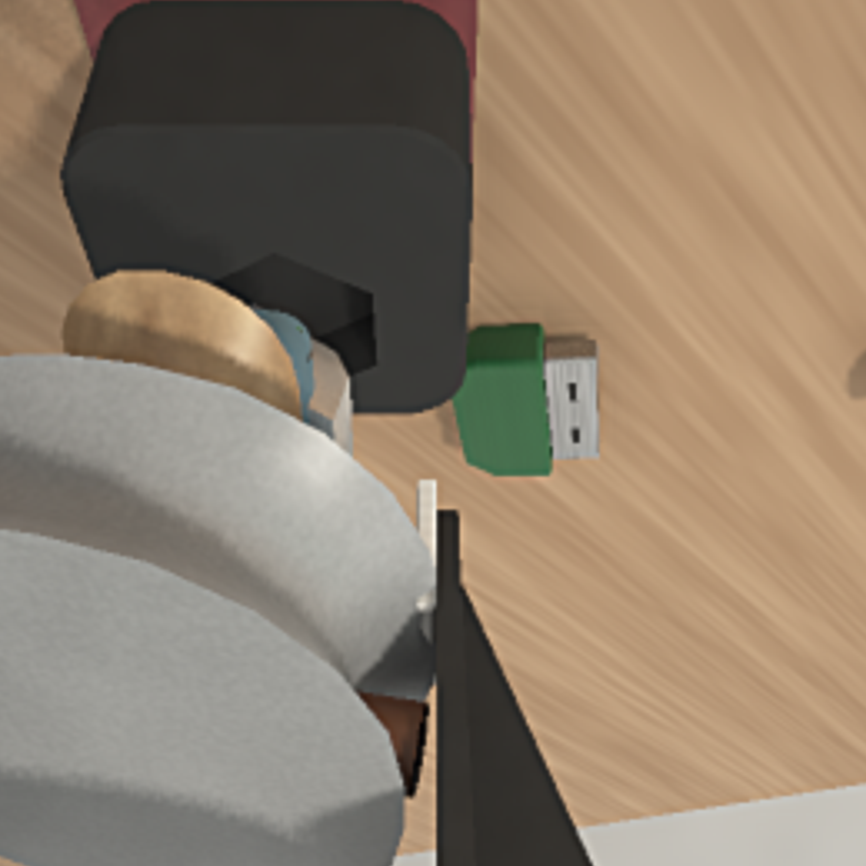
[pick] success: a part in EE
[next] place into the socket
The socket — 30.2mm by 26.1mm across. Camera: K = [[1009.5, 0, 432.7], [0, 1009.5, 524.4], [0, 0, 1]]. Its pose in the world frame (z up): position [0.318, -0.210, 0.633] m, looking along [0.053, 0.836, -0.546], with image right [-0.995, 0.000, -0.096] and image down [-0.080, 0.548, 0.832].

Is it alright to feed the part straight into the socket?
Not yet. Tilt the part's rear end 12° right and 9° away from the camera, pivoting on its tip. Move the part 2.4 mm right and 13.9 mm away from the camera. Then slide it straight in.
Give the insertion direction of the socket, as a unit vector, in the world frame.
[0.10, 0.00, -1.00]
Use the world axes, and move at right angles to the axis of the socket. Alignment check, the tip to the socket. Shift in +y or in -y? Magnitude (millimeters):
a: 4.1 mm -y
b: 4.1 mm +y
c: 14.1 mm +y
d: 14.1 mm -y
c
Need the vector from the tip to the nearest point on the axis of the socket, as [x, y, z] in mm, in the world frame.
[0.5, 14.1, 0.0]
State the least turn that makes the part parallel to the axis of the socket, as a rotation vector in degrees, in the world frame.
[-11, -10, -1]
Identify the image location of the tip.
[264, 379]
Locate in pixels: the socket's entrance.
[287, 331]
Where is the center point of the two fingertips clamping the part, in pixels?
[174, 526]
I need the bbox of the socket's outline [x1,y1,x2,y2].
[192, 258, 376, 393]
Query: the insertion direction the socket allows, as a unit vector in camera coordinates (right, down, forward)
[0.00, -0.84, 0.55]
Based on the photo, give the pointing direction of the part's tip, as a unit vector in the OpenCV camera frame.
[0.17, -0.70, 0.69]
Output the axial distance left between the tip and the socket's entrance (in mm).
22.0 mm
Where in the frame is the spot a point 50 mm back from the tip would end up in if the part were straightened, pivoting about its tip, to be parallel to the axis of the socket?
[217, 763]
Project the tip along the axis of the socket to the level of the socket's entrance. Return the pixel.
[278, 258]
